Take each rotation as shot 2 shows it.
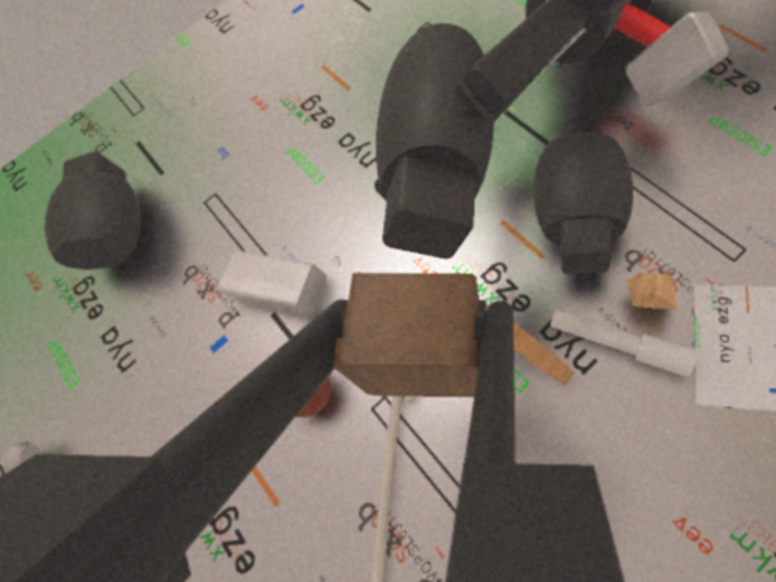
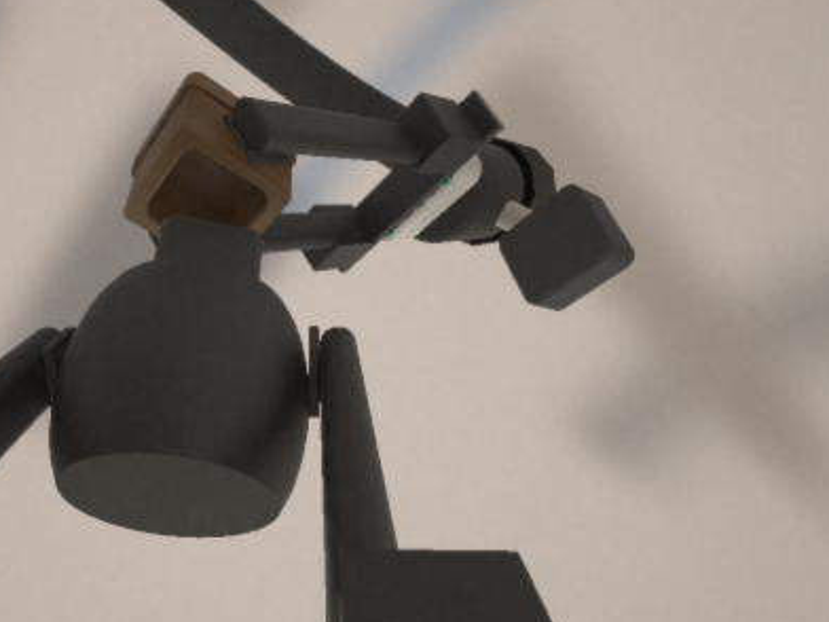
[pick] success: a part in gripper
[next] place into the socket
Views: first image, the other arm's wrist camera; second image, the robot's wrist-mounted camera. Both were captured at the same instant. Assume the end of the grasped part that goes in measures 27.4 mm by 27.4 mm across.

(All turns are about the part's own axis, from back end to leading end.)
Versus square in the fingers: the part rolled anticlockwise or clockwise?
Clockwise
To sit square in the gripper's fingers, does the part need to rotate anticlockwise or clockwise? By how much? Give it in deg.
Anticlockwise, 14°
